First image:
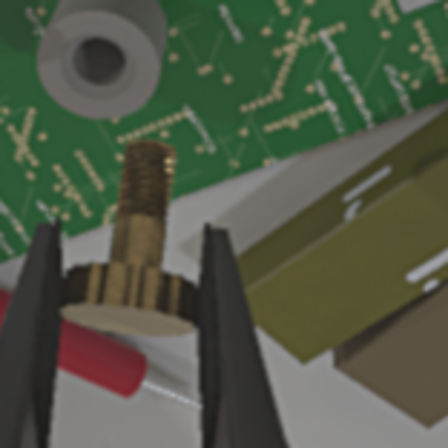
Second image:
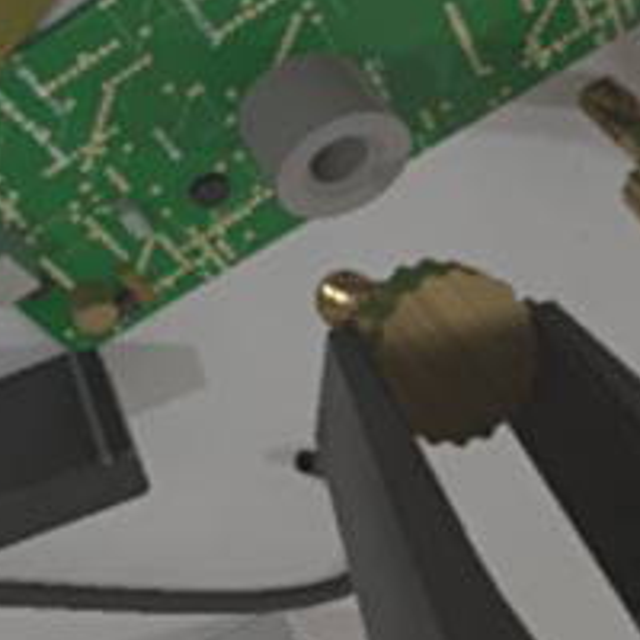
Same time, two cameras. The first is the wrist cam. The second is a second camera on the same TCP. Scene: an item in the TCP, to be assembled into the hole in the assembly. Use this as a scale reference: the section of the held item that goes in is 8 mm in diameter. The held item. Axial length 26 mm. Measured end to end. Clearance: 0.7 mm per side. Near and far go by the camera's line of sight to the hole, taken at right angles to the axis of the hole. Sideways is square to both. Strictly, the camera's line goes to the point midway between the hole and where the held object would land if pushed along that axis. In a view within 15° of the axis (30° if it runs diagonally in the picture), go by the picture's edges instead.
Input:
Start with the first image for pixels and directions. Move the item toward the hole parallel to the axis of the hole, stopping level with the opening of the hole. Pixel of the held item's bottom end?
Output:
[165, 75]
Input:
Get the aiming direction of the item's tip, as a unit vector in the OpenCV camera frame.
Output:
[0.12, -0.90, 0.42]
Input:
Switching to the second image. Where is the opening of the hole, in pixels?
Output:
[344, 168]
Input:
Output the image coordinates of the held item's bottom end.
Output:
[342, 298]
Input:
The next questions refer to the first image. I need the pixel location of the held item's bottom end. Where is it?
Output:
[151, 148]
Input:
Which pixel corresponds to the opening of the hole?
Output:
[97, 66]
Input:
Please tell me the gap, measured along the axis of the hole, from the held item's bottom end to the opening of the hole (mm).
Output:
22.8 mm
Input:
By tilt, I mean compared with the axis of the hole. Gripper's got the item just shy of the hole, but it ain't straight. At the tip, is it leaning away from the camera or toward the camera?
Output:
Toward
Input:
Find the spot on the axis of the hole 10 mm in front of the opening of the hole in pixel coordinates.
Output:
[88, 95]
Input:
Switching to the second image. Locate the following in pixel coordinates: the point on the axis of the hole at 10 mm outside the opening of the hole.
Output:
[376, 215]
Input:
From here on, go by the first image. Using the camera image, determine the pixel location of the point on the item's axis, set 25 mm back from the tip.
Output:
[127, 315]
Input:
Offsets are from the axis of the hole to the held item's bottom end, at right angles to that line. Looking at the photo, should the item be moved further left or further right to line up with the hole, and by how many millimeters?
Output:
Further left, 11.5 mm
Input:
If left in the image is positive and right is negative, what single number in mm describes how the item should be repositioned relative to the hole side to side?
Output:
+11.5 mm
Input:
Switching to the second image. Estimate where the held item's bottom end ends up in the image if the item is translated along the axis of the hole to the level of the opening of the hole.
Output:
[270, 180]
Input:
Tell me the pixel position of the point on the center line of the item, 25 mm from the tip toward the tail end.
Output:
[453, 356]
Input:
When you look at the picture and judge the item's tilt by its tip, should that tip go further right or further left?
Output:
The tip should go further right.
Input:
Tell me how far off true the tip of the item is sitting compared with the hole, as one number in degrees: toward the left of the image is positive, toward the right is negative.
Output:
17°
